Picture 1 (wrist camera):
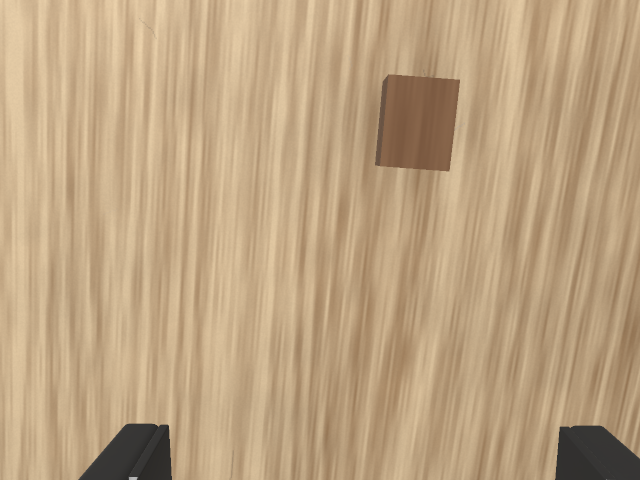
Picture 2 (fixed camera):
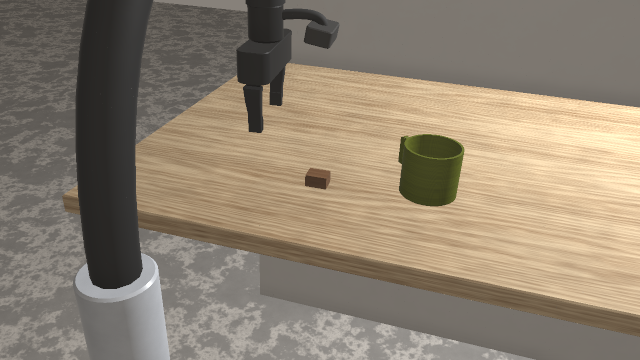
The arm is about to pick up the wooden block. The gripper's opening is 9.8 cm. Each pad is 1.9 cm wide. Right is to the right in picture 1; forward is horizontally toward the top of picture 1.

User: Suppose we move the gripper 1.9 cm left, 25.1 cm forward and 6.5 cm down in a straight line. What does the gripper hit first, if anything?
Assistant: The mug
